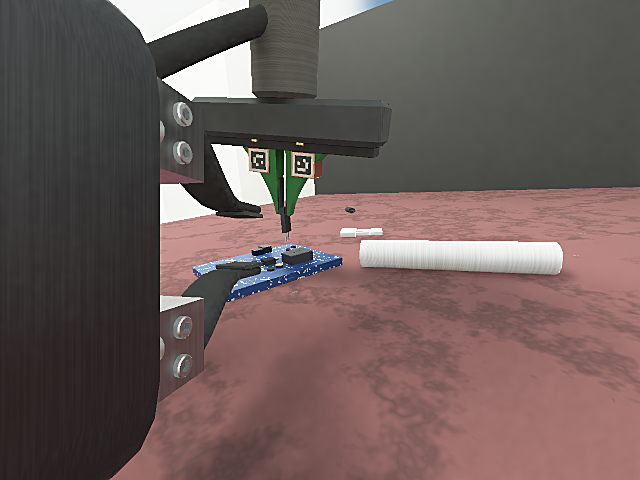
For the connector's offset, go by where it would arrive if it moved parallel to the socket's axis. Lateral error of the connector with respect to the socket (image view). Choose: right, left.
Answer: Left

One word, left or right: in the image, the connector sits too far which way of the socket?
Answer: left

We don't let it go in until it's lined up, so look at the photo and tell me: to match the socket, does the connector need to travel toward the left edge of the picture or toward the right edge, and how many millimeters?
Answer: Toward the right edge, 6 mm
